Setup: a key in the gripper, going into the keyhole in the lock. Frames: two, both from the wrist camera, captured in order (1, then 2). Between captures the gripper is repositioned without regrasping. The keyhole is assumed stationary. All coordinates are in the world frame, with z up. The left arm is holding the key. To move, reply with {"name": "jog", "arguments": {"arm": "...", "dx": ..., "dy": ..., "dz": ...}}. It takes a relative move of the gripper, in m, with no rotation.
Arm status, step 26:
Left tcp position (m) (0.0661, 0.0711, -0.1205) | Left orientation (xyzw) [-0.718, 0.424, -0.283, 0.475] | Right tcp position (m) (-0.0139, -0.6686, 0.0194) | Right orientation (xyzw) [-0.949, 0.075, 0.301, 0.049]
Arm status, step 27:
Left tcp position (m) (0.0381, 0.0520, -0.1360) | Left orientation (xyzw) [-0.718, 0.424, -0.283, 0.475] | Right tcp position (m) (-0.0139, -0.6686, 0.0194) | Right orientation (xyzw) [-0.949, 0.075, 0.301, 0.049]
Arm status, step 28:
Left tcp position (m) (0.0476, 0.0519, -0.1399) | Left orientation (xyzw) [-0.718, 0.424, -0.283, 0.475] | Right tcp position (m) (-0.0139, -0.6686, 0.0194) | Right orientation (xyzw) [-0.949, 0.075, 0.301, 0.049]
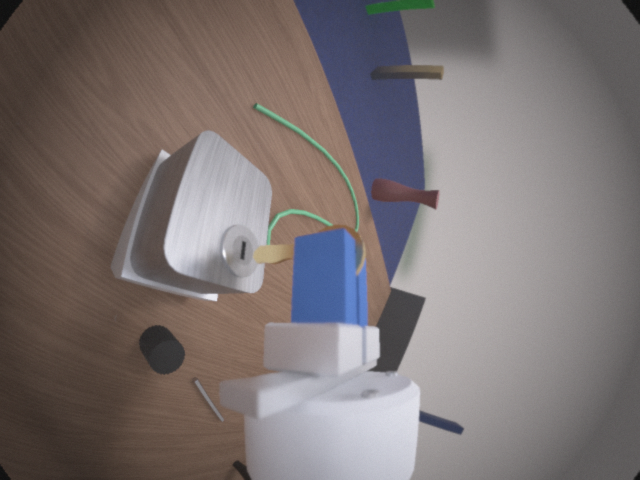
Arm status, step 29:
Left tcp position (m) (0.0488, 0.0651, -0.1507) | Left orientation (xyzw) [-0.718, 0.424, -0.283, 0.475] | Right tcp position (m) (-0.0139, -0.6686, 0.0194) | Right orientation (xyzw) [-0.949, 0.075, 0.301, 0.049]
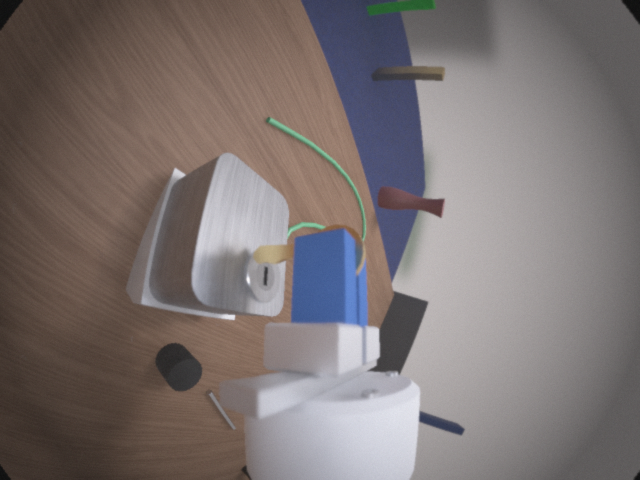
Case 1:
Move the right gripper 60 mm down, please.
{"name": "jog", "arguments": {"arm": "right", "dx": 0.0000, "dy": 0.0000, "dz": -0.0600}}
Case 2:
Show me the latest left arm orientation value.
[-0.718, 0.424, -0.283, 0.475]
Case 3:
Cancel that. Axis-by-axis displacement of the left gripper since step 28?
(0.0012, 0.0132, -0.0108)
